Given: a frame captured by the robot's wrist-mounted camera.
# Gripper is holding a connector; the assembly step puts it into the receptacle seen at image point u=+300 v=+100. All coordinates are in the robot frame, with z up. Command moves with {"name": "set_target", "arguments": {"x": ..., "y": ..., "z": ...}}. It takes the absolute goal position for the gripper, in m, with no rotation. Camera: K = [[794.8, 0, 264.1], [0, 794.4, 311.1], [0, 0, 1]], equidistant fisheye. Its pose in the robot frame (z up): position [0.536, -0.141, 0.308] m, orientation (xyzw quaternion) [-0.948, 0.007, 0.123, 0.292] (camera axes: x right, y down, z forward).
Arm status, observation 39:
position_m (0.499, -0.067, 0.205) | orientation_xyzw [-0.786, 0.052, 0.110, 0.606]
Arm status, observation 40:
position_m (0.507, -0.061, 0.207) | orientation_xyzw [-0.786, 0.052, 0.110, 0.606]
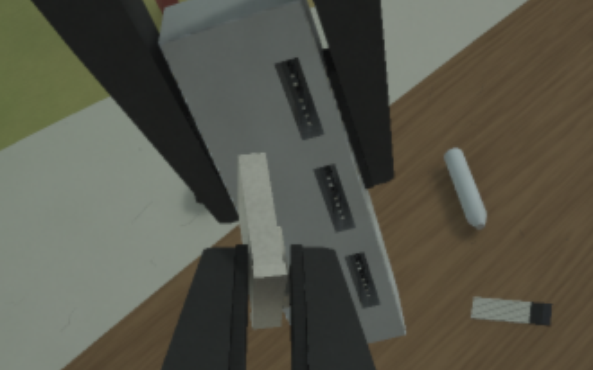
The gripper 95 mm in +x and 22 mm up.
{"name": "set_target", "arguments": {"x": 0.602, "y": -0.061, "z": 0.229}}
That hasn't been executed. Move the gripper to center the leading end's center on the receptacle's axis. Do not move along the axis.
{"name": "set_target", "arguments": {"x": 0.517, "y": -0.060, "z": 0.206}}
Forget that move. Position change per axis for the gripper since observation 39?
(0.008, 0.006, 0.002)
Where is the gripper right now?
(0.507, -0.061, 0.207)
